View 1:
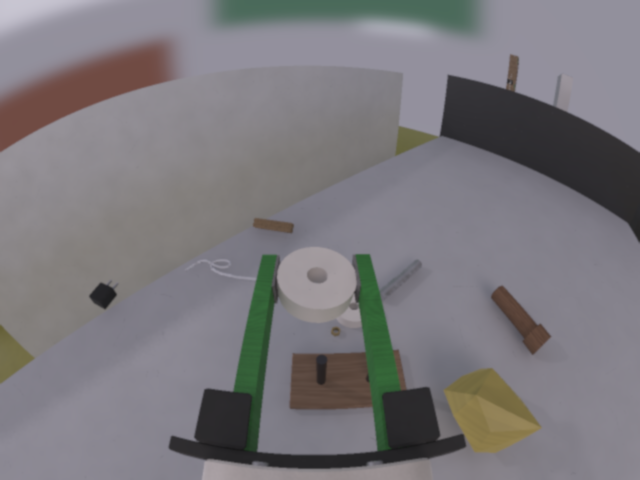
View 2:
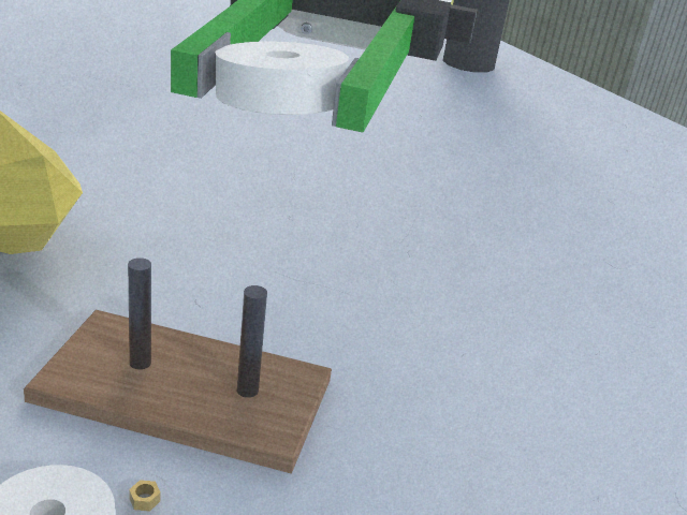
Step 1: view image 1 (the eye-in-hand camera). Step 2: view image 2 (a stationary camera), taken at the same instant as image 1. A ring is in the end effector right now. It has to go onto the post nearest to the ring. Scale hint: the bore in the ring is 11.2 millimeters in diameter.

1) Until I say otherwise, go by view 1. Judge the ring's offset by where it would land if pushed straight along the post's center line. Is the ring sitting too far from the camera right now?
Yes
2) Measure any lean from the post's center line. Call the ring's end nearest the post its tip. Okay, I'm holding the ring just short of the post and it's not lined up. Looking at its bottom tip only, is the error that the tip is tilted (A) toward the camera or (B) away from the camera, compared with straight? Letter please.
B
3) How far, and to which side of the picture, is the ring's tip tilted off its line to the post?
5° to the left
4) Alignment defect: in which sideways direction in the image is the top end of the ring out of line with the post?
Right
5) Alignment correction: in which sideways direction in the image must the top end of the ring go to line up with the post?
Left
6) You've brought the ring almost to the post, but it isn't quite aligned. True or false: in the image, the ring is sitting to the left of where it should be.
True
